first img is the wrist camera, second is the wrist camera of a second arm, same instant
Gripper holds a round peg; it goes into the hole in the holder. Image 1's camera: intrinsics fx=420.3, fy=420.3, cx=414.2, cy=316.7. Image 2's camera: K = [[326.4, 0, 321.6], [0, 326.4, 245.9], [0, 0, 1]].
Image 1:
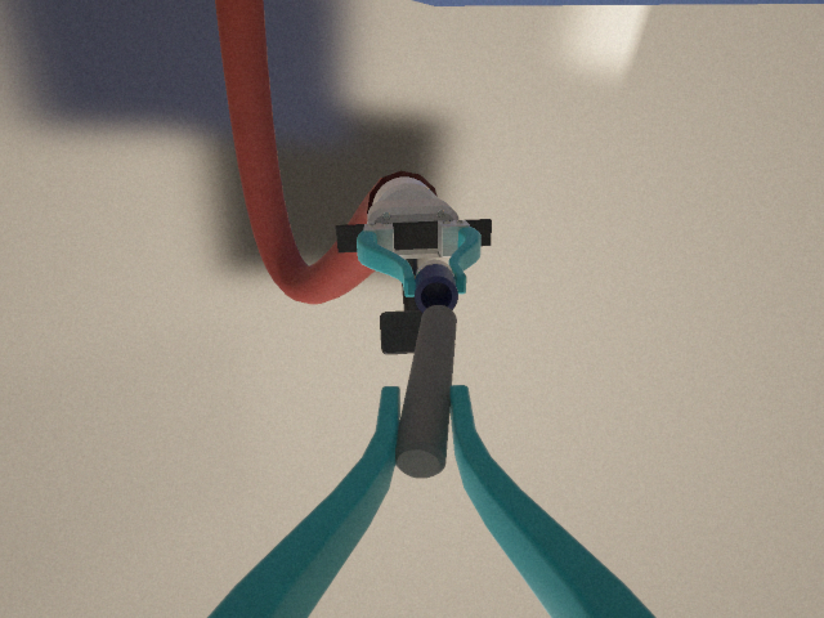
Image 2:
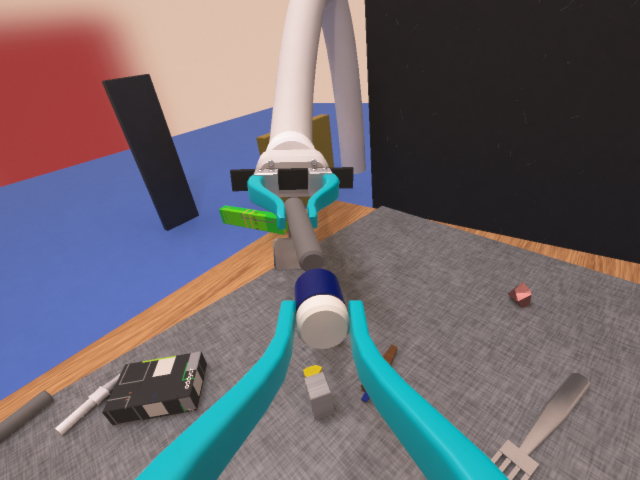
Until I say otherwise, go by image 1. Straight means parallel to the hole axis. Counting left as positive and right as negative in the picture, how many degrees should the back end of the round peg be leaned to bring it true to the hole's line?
-7°

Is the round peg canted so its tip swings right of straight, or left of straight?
Right

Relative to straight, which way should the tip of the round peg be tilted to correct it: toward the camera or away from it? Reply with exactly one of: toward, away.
away

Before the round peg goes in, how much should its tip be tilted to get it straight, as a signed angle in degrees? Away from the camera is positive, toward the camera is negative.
+8°

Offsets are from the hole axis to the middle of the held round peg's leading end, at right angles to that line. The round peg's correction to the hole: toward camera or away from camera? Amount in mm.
Away from camera, 1.5 mm.

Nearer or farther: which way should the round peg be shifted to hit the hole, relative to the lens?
Farther
